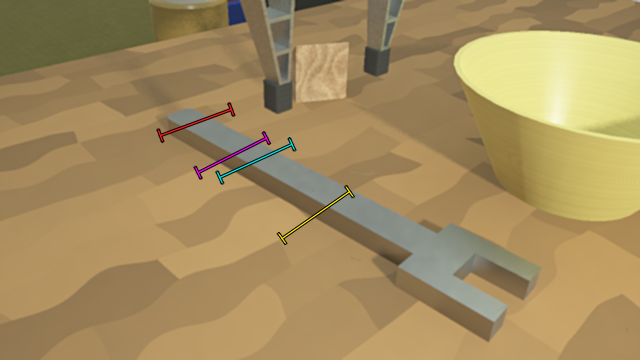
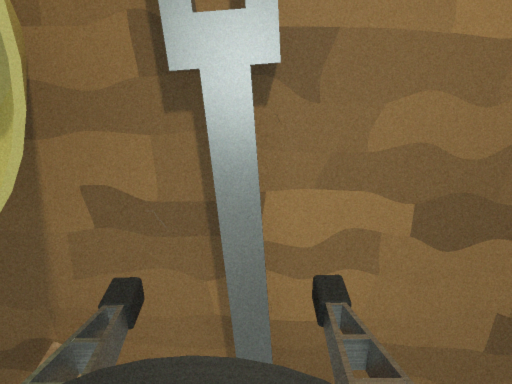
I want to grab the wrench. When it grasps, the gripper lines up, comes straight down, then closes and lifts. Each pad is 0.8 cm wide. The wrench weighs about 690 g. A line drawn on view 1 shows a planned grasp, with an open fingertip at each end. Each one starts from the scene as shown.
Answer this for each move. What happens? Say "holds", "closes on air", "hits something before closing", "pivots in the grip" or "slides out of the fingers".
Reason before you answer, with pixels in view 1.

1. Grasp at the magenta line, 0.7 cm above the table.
Open fingertips: (198, 172) and (266, 138)
Way in: clear.
The fingers overlap it by 0.6 cm from their tips.
Width at the pads: 2.1 cm
Once gripped, the pads press on it head-on.
Weight: about 690 g
Center of mass: (324, 199), 7.7 cm horizontally from the middle of where it's gripped
That's more twist than the pads can resist.
Answer: pivots in the grip

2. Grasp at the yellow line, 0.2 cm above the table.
Open fingertips: (282, 238) and (349, 191)
Way in: clear.
The fingers overlap it by 1.1 cm from their tips.
Width at the pads: 2.2 cm
Once gripped, the pads press on it head-on.
Weight: about 690 g
Center of mass: (324, 199), 0.3 cm horizontally from the middle of where it's gripped
The pads can hold that.
Answer: holds
